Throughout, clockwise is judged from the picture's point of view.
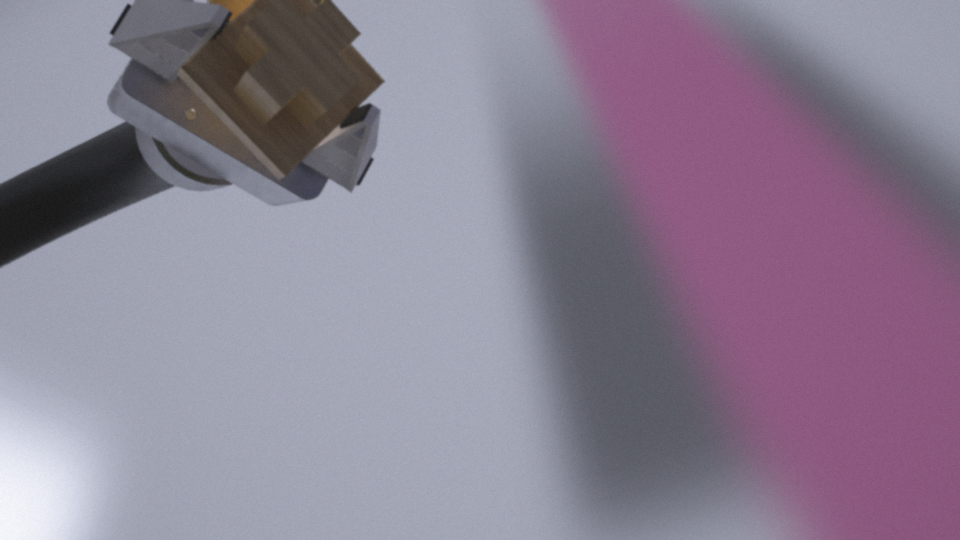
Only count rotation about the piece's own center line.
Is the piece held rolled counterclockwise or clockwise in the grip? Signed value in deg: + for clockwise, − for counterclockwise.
16
